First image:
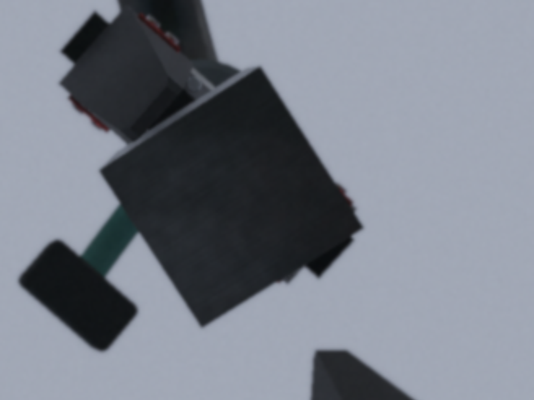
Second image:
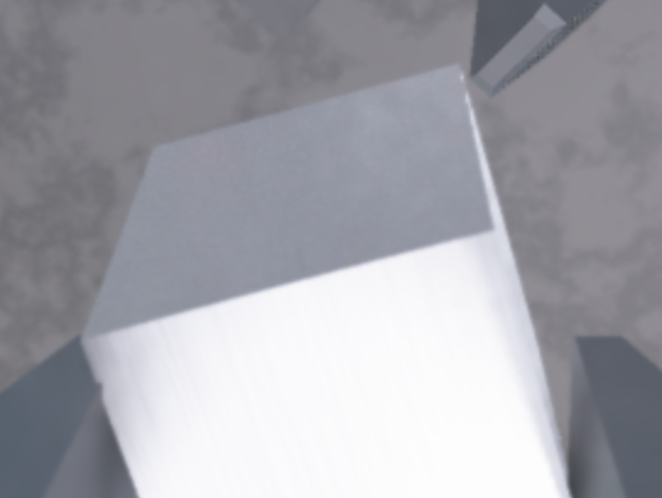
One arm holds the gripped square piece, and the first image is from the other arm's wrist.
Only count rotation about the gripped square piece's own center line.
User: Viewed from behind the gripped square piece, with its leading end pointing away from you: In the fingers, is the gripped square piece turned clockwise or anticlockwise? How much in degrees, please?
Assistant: anticlockwise, 16 deg
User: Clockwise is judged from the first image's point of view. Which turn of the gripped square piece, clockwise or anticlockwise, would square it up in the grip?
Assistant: anticlockwise
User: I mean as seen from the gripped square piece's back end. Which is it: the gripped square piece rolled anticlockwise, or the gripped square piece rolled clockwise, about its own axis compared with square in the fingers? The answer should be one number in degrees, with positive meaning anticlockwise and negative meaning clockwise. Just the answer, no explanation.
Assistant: 16
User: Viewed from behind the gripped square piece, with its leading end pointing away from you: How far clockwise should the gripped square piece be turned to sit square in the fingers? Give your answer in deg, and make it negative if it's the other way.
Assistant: 16
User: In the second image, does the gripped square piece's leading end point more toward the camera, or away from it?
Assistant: away
